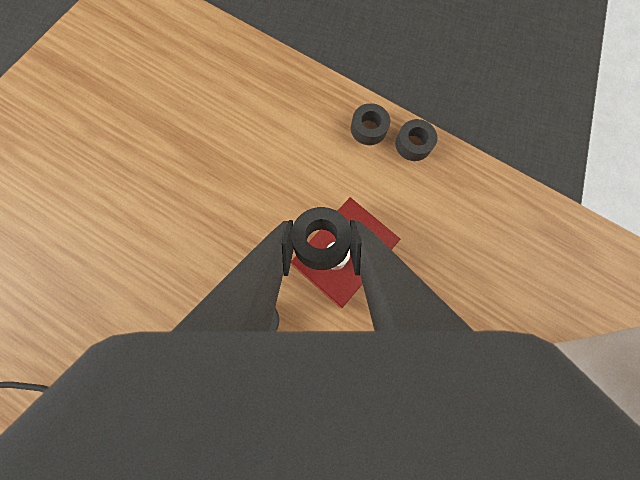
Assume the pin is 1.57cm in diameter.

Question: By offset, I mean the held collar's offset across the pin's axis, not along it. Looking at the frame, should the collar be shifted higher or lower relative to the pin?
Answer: Lower

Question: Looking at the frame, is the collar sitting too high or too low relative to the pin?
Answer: Too high

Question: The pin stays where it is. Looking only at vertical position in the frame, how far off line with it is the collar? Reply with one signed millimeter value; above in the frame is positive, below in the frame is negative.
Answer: +1 mm

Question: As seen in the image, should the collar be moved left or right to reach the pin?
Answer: Right

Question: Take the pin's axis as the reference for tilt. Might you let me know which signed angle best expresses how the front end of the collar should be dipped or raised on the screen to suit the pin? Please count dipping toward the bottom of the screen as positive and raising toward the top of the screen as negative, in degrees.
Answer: -10°
